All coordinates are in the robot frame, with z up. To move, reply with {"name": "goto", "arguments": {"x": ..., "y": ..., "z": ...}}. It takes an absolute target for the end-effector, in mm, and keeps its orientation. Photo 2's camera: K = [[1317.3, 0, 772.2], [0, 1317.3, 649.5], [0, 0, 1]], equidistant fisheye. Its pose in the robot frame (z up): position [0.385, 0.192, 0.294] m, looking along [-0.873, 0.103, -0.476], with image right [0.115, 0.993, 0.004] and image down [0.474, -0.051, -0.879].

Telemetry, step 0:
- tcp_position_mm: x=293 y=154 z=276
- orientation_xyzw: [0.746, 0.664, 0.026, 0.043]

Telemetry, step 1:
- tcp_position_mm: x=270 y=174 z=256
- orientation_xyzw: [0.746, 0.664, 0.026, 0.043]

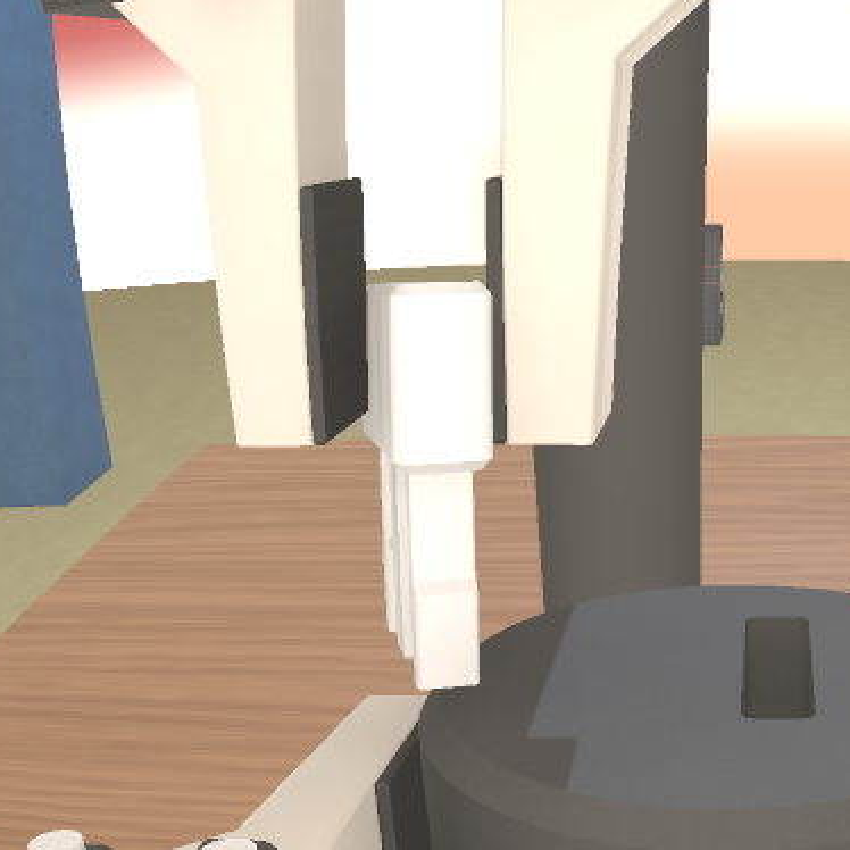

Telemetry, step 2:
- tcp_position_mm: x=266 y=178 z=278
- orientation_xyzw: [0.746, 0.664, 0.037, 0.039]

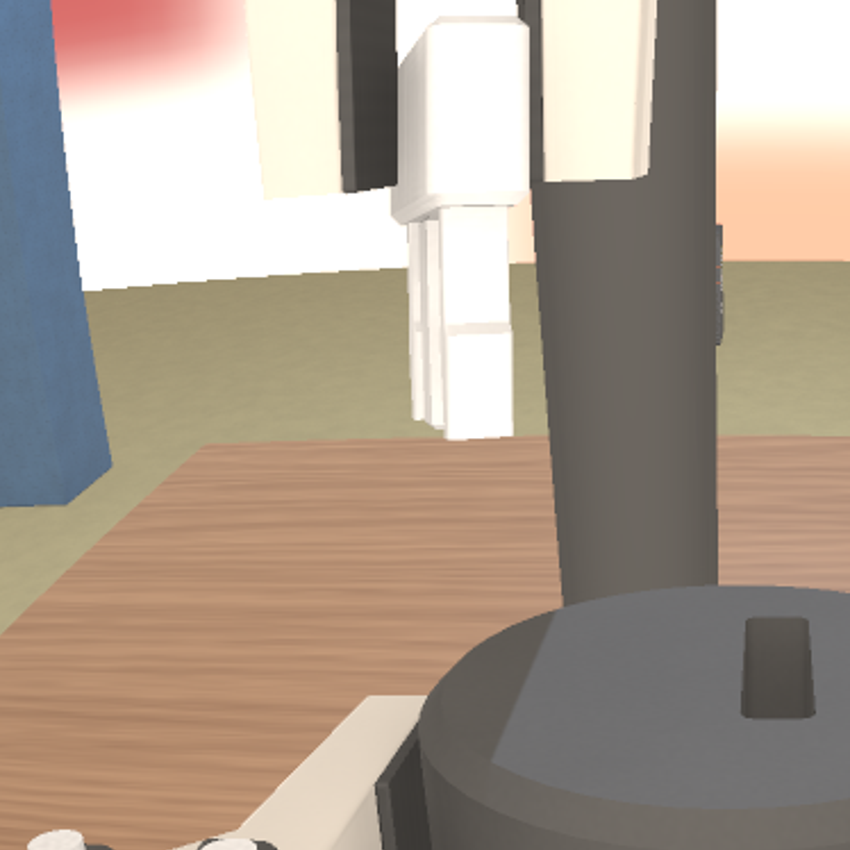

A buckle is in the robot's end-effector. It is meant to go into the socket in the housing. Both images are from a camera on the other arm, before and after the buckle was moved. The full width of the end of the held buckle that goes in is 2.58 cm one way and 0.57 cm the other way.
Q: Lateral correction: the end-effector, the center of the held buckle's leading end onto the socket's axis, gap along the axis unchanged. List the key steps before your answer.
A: Now at x=266 y=178 z=278
Move by x=4 y=29 z=0
x: 266 + 4 = 270
y: 178 + 29 = 207
z: 278 + 0 = 278
Final answer: {"name": "goto", "arguments": {"x": 270, "y": 207, "z": 278}}
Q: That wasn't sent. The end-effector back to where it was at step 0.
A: {"name": "goto", "arguments": {"x": 293, "y": 154, "z": 276}}
